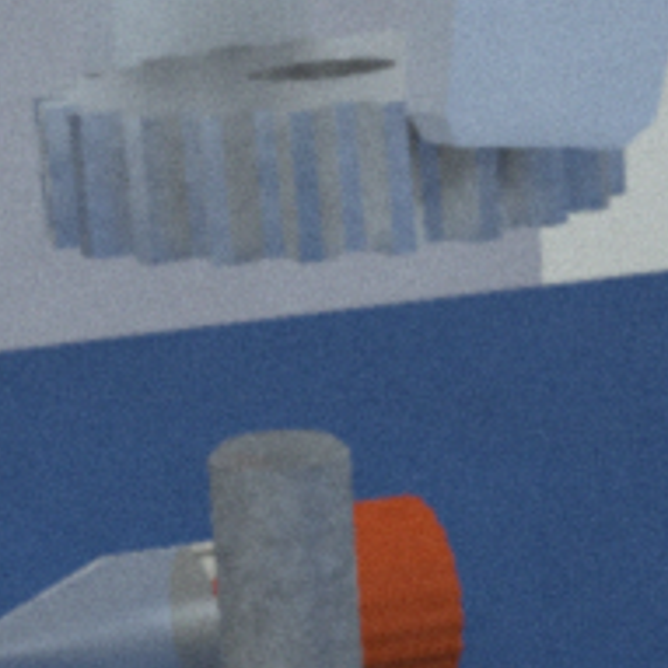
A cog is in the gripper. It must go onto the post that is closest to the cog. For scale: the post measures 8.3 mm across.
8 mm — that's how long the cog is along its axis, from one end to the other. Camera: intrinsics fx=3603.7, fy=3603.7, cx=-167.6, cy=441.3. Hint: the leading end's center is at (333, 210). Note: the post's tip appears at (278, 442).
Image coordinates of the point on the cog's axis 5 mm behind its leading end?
(326, 124)
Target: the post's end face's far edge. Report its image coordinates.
(277, 430)
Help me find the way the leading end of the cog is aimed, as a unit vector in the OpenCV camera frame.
[0.11, 0.97, 0.21]
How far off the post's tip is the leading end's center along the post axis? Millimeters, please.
13.7 mm
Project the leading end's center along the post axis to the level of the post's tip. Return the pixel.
(346, 442)
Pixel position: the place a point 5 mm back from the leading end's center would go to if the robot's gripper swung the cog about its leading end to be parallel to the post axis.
(328, 123)
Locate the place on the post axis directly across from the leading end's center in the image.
(264, 211)
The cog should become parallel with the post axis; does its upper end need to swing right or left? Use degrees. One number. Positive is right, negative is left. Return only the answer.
+1
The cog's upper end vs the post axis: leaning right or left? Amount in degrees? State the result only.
Left, 1°
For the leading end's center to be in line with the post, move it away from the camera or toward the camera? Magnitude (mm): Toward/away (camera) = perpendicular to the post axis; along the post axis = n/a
Away, 1.3 mm
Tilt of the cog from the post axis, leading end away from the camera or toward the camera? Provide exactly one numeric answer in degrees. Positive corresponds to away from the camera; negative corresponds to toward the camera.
+1
